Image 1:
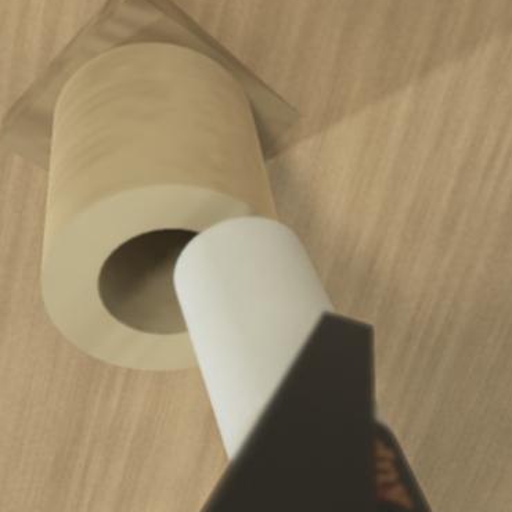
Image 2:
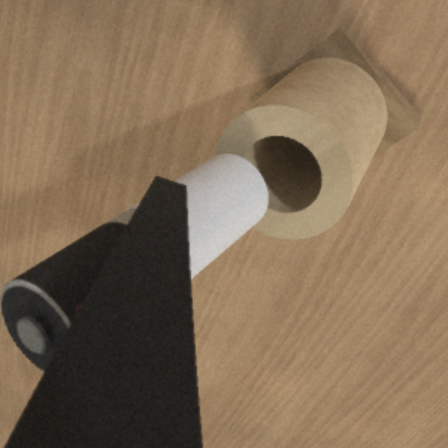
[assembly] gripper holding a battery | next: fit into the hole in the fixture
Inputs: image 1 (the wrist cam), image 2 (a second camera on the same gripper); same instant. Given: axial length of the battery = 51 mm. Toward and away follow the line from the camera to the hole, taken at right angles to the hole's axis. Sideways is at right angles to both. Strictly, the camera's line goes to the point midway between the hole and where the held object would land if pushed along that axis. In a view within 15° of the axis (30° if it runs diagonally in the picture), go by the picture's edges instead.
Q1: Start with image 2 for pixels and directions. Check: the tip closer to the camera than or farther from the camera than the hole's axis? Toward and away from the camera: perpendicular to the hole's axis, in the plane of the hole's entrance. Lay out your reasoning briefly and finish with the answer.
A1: Image 2: tip at (234, 190), hole at (281, 175)
Image 1: tip at (240, 268), hole at (170, 283)
Let g be the gap along the axis, d the offset away from image 2's camera, and s the offset to the right in image 2
s ≈ -4.7 mm
In image 2 it looks 7.5 mm out along the axis: 0.51 g + 0.86 d + 0.03 s = 7.5
In image 1 it looks -1.0 mm out along the axis: 0.6 g - 0.7 d - 0.39 s = -1.0
Solving: g = 3.3 mm, d = 6.9 mm
Final answer: Farther

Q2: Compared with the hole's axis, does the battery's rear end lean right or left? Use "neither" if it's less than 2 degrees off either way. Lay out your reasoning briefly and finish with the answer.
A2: Tip at (234, 190)
50 mm back along its center line: (36, 332)
If it were straight, that would be at (77, 360)
The difference has a component of 50.0 px left
At about 8.24 px/mm, that's 50.0 / 8.24 = 6.1 mm
Its rear end leans asin(6.1 / 50) = 7° that way, so its tip points right
Final answer: Left
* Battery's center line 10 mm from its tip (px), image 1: (263, 324)
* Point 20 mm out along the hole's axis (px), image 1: (180, 405)
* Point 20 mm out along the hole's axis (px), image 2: (240, 226)
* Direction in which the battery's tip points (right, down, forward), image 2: [0.42, -0.28, 0.86]
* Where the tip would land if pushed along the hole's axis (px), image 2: (241, 182)
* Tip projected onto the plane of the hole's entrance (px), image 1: (237, 250)

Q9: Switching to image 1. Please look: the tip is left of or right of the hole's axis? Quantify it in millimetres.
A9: 7.7 mm right
